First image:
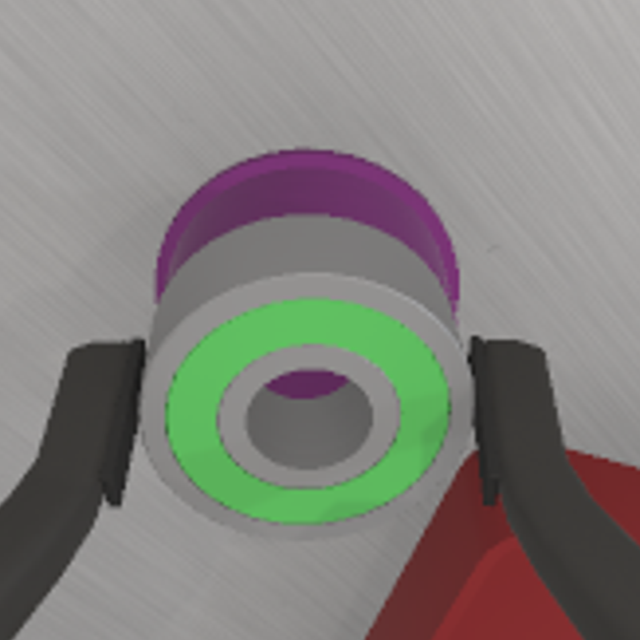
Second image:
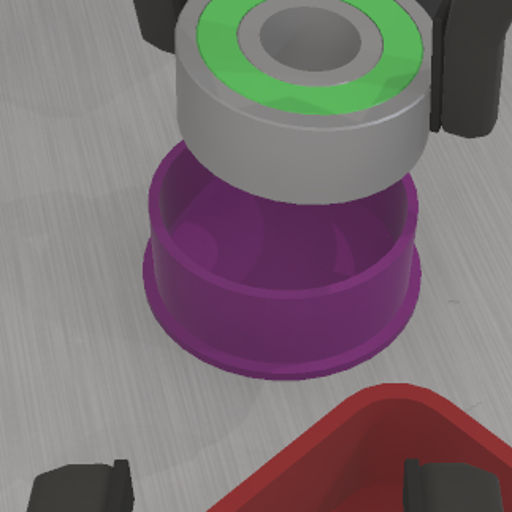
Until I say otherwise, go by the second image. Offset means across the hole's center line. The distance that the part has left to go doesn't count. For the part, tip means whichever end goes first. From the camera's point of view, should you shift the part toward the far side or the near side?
The near side
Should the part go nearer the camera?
Yes
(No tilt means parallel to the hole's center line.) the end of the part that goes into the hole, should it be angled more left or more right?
right
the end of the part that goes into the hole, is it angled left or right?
left
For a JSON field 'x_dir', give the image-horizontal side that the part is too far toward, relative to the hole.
right
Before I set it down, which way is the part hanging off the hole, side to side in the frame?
Right
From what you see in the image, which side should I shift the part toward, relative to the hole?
The left
